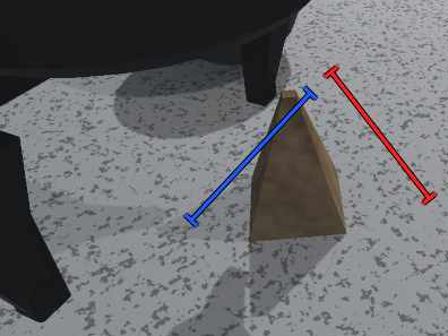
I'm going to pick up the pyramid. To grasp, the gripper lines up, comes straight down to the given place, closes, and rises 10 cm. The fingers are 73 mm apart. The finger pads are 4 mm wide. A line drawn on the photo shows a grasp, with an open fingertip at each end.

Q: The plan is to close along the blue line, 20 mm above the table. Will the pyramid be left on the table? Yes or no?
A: Yes
